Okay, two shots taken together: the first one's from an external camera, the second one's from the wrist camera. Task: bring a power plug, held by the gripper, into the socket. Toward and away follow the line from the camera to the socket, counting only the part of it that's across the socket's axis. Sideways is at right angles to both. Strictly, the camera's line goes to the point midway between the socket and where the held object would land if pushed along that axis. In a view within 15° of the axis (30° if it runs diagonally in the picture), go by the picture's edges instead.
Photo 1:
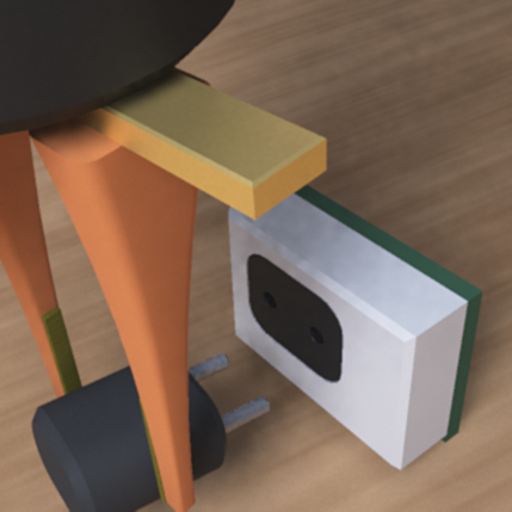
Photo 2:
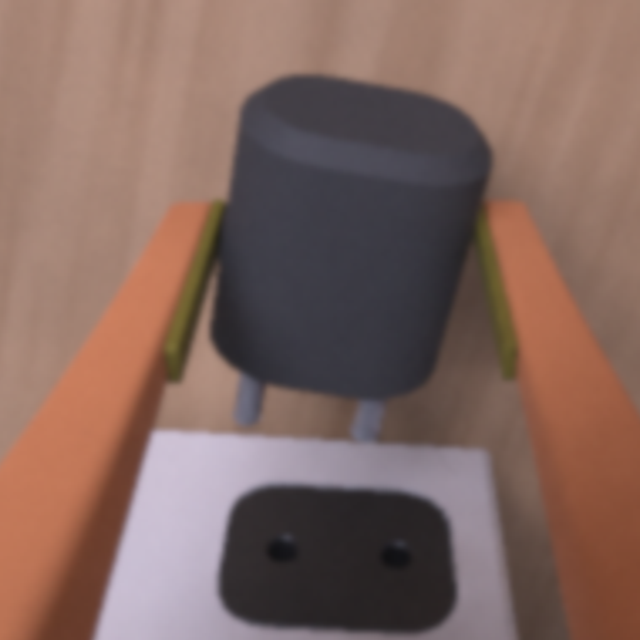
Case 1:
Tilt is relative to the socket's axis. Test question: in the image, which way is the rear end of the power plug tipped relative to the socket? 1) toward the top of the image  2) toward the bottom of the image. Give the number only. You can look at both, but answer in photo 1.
1
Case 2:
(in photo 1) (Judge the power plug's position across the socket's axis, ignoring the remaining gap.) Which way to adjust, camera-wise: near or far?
Far.
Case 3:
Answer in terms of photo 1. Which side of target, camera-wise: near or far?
Near.
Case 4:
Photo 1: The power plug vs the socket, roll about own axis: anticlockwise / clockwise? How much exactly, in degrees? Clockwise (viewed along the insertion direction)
0.3° anticlockwise
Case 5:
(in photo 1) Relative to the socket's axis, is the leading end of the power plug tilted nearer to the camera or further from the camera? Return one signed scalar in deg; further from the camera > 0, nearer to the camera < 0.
-1.5
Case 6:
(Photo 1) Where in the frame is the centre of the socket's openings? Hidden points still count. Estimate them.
(292, 318)
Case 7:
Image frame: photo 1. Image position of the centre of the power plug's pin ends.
(245, 380)
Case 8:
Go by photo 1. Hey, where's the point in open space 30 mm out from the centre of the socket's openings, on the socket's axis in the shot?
(209, 370)
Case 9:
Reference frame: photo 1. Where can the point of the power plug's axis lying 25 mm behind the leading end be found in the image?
(165, 419)
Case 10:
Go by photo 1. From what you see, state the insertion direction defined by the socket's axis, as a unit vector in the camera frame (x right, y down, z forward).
[0.81, -0.43, 0.39]
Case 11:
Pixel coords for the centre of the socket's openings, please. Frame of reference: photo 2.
(339, 552)
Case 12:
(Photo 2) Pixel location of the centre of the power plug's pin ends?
(305, 426)
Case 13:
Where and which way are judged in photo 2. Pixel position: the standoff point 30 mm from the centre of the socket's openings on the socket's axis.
(353, 409)
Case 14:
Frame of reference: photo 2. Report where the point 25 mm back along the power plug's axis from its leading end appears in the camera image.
(332, 300)
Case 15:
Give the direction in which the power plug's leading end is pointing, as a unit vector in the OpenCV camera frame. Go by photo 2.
[-0.20, 0.87, 0.46]
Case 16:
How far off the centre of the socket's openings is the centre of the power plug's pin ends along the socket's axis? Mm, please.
23.6 mm
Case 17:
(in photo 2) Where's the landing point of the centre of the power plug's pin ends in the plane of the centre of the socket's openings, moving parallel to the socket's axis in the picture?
(297, 536)
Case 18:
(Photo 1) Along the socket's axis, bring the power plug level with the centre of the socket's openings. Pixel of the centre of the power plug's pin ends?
(310, 339)
